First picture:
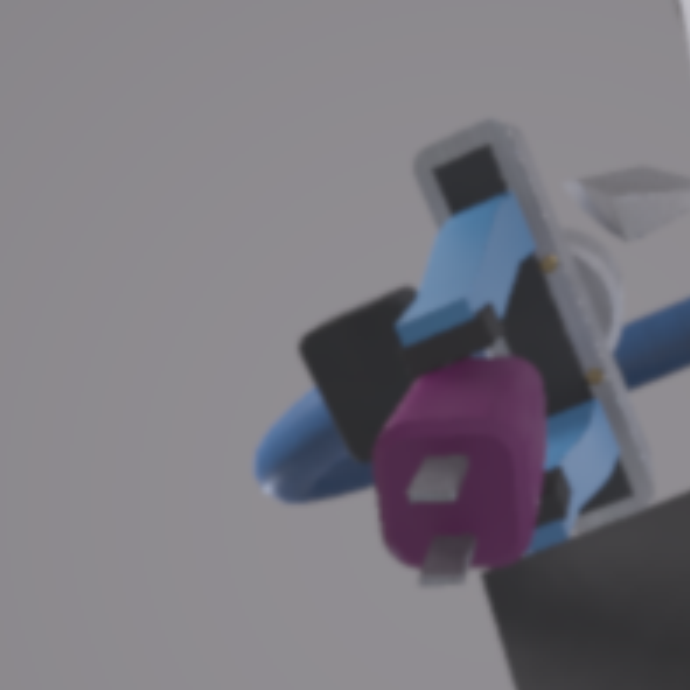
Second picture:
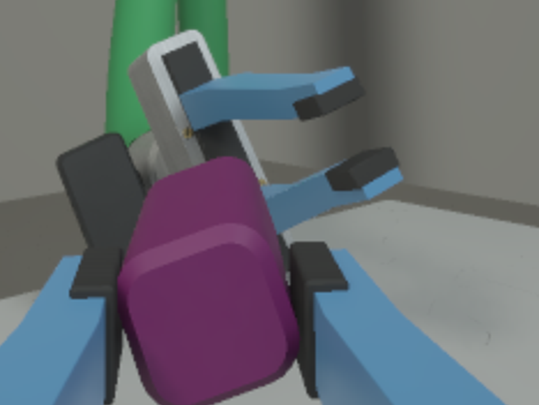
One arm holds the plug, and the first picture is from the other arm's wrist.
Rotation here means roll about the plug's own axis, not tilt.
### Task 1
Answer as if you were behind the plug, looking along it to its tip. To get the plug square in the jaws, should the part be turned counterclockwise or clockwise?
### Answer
clockwise
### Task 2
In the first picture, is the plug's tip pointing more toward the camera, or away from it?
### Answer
toward
